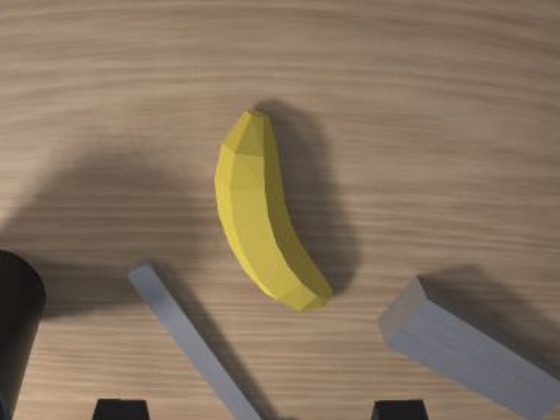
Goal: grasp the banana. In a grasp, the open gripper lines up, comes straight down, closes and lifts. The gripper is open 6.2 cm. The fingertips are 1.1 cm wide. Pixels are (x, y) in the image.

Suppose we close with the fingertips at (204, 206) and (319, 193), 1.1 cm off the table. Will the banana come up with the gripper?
Yes
